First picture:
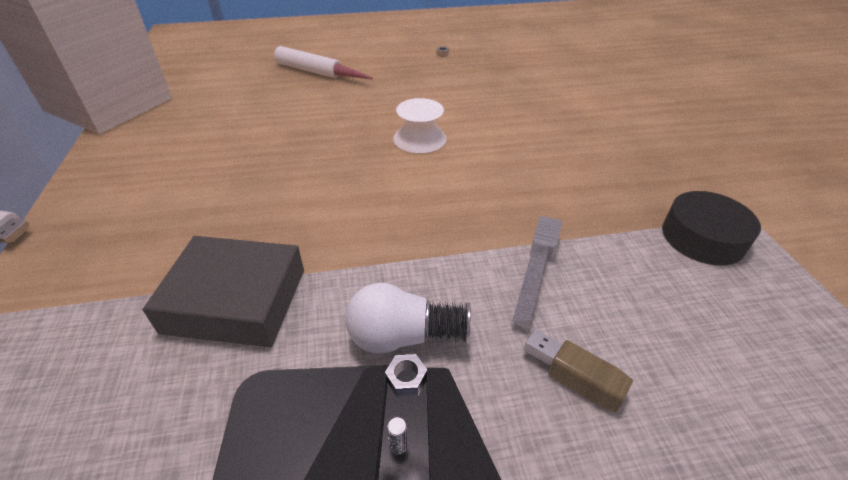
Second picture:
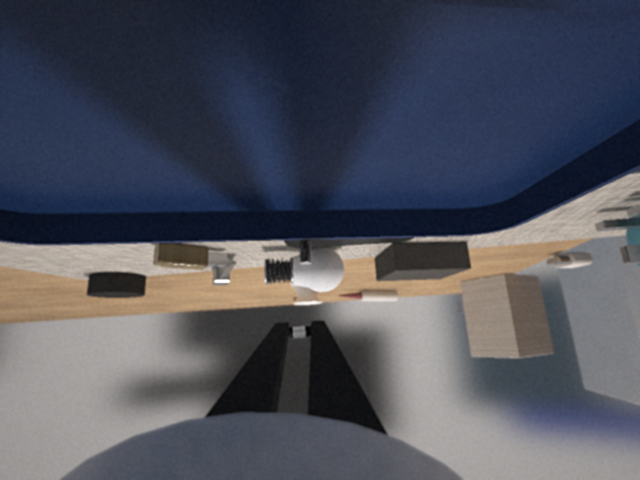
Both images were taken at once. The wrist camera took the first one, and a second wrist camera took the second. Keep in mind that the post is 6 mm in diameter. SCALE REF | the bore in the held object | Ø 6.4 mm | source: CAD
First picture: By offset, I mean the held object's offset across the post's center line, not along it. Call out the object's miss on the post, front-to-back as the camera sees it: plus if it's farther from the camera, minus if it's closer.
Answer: -1 mm

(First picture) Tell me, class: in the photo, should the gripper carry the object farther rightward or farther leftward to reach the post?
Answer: It should carry it farther leftward.

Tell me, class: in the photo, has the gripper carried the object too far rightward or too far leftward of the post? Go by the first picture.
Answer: It has carried it too far rightward.

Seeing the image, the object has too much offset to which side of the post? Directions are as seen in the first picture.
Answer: The right
